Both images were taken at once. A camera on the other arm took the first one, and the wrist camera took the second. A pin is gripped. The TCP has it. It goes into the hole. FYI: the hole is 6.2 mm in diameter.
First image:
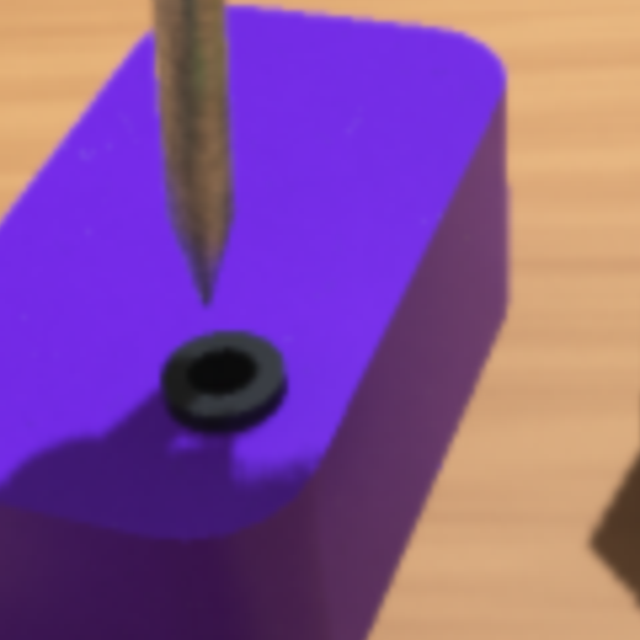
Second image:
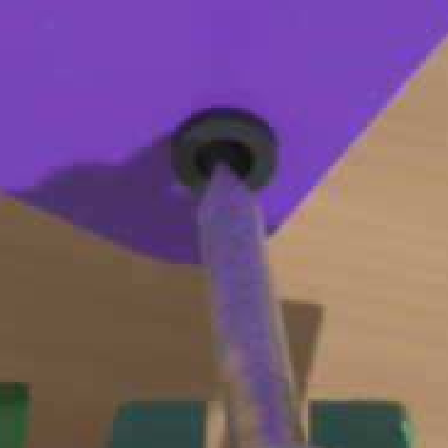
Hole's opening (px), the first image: (222, 371)
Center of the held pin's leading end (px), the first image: (206, 303)
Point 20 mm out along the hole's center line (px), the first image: (192, 185)
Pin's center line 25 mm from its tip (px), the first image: (190, 28)
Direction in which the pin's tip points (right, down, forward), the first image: [0.03, 0.85, 0.53]
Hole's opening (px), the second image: (224, 161)
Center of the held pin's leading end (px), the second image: (221, 165)
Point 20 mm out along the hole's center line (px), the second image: (221, 301)
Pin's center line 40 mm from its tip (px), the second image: (265, 433)
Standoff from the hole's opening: 4.9 mm
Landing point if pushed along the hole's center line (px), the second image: (222, 134)
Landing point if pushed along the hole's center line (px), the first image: (213, 345)
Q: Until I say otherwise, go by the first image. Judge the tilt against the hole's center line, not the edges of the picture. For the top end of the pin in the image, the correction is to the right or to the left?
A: left
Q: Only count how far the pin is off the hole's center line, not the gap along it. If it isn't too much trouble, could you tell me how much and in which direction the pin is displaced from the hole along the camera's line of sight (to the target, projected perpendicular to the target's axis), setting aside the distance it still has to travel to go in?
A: 3.6 mm away from the camera
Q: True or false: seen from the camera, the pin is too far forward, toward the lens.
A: False
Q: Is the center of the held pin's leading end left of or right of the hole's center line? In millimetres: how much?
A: Left, 0.4 mm
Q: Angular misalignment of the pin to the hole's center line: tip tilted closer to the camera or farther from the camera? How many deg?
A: Closer, 10°
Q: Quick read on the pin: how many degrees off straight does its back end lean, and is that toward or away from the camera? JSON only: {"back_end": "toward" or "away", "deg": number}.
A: {"back_end": "away", "deg": 10}
